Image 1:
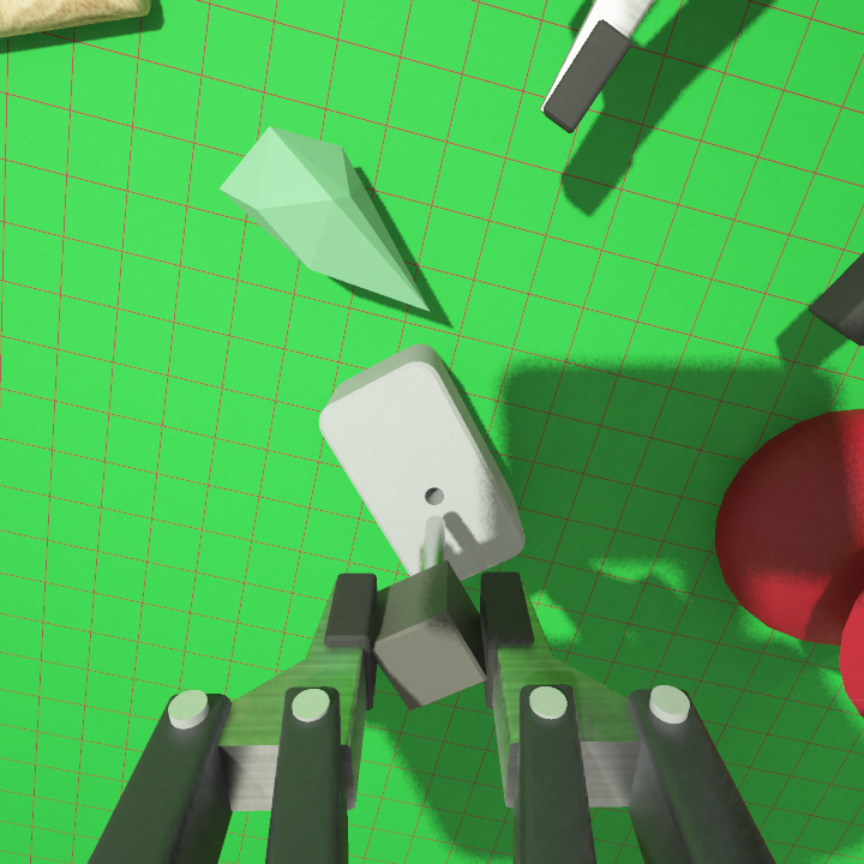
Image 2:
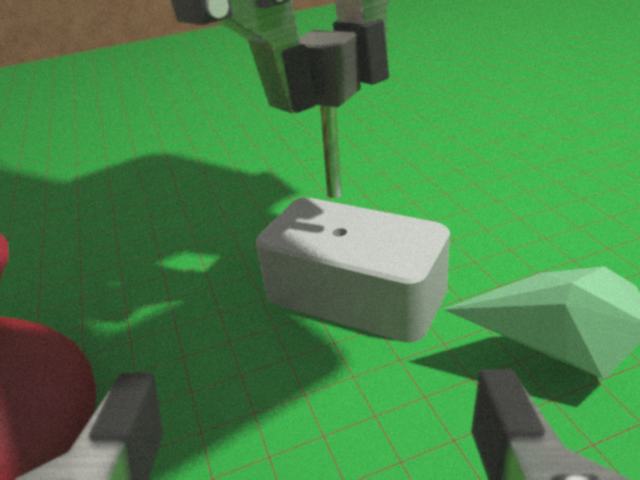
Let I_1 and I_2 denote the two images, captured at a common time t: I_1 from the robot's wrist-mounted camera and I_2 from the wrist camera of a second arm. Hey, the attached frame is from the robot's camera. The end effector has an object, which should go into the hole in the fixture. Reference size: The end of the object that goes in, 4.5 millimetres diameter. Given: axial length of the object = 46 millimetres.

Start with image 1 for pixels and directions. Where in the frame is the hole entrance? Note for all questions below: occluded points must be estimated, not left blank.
[434, 496]

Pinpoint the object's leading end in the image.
[435, 524]

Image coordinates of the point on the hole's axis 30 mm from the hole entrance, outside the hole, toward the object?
[434, 560]

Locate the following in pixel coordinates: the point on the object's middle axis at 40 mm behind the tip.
[428, 639]

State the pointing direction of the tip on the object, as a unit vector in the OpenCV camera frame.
[0.03, -0.32, 0.95]

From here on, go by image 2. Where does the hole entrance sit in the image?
[339, 232]

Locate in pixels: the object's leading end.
[334, 194]

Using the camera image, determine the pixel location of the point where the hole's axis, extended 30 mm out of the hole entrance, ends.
[331, 145]

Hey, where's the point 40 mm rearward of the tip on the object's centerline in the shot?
[324, 61]

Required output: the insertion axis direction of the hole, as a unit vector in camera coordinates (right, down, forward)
[0.09, 0.81, 0.58]

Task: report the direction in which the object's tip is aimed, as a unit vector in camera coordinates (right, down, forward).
[0.08, 0.82, 0.57]

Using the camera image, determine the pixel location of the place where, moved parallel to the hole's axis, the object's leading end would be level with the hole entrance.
[337, 231]

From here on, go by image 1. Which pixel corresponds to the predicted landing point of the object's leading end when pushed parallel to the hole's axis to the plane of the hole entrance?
[435, 498]

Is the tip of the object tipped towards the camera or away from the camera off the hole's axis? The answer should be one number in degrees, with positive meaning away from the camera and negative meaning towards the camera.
-0.1

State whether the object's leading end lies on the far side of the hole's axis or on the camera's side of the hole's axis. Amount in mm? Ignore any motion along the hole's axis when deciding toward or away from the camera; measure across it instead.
far side, 1 mm

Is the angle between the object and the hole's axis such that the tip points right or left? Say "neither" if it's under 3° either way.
neither

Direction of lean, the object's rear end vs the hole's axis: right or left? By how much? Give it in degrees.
left, 1.4°
